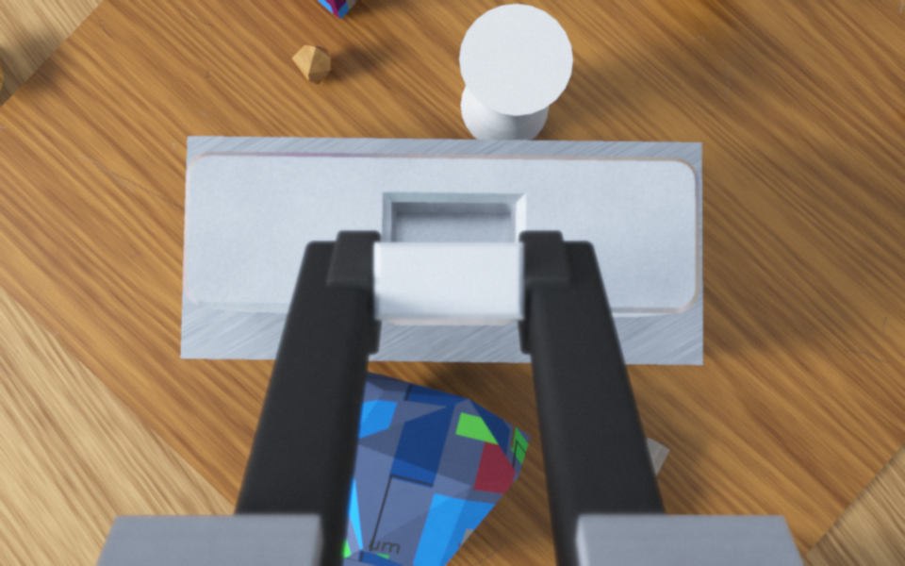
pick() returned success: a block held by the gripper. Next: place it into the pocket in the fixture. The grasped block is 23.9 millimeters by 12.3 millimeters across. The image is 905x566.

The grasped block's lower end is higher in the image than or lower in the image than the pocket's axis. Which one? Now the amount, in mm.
Lower, 13.9 mm

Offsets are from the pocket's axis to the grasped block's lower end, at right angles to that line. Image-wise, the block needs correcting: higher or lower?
Higher

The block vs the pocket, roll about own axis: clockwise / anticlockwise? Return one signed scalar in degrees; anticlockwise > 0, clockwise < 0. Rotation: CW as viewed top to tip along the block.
1

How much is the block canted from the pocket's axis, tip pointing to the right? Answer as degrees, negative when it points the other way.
1

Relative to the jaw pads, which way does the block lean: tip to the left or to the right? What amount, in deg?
Right, 1°

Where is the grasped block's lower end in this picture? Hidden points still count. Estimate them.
(451, 297)

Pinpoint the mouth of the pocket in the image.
(453, 239)

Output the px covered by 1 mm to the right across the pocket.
4.3

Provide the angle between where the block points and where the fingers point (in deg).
38°

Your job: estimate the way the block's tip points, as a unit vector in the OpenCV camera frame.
[0.01, 0.07, 1.00]

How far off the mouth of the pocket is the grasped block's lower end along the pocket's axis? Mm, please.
Can't tell exactly from nearly end-on: about 0 to 11 mm. A look from the side would settle it.

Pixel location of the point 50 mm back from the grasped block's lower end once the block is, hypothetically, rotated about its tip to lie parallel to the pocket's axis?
(452, 285)

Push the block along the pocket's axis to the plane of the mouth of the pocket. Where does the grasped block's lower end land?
(451, 298)
